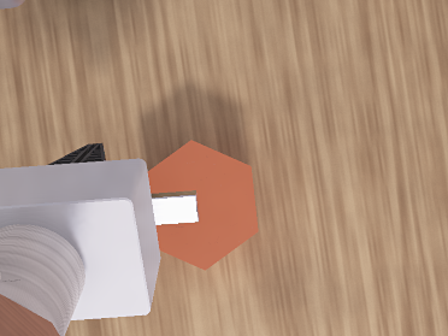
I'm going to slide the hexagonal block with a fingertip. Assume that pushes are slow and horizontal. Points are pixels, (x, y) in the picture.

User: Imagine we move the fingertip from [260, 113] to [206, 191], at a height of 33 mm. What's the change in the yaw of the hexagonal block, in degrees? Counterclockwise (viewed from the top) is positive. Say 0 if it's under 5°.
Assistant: 0
